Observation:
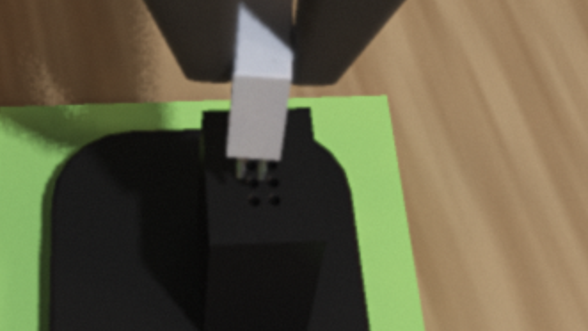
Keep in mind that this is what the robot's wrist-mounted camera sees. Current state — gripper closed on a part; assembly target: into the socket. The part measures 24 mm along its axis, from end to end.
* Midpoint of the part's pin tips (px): (251, 148)
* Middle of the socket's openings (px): (262, 173)
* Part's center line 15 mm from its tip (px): (259, 78)
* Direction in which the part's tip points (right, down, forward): [-0.05, 0.61, 0.79]
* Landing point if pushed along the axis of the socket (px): (249, 171)
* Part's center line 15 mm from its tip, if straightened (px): (259, 78)

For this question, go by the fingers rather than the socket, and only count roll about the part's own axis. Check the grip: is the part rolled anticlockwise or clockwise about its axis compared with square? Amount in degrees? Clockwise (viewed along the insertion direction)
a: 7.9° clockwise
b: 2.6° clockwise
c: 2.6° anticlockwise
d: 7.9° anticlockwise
b

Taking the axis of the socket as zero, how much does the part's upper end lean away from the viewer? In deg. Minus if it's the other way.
0.0

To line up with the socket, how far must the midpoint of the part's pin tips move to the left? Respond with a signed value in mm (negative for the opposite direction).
-1.6

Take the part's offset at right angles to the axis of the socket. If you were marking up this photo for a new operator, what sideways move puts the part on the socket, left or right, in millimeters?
Right, 1.6 mm

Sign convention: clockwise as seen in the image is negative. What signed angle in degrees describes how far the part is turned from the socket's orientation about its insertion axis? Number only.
-6.8

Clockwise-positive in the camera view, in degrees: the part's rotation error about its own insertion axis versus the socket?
6.8°
